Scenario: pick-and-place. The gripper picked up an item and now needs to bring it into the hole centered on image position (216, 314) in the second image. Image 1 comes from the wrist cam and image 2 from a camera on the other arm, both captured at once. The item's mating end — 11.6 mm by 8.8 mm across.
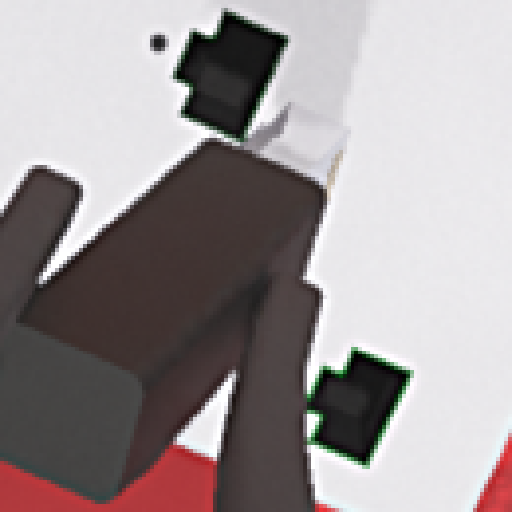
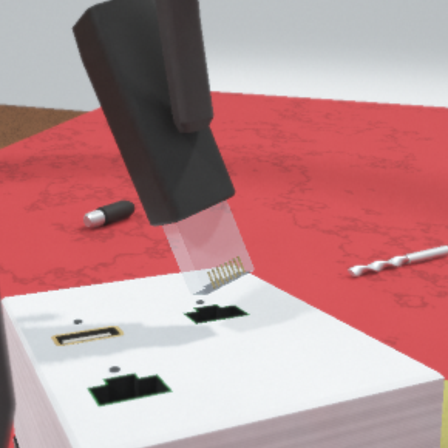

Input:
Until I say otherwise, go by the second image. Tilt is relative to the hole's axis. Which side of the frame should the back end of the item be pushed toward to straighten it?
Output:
Right
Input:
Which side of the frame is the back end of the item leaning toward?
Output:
Left
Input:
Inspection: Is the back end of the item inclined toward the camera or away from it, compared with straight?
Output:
The back end is inclined 5° away from the camera.
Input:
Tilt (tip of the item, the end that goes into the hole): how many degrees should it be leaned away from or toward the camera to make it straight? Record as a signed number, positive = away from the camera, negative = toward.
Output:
5°
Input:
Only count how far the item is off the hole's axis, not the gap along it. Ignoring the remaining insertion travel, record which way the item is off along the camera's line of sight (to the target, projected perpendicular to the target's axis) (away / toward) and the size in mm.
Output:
Toward, 10.6 mm
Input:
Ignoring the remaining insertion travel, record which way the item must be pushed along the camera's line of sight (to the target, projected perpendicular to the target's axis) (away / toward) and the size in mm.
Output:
Away, 10.6 mm
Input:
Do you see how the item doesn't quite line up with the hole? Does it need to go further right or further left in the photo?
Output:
It needs to go further left.
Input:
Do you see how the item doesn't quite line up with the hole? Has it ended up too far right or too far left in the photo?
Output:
It's ended up too far right.
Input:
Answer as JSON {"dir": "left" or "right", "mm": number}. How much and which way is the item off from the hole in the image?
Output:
{"dir": "right", "mm": 1.5}
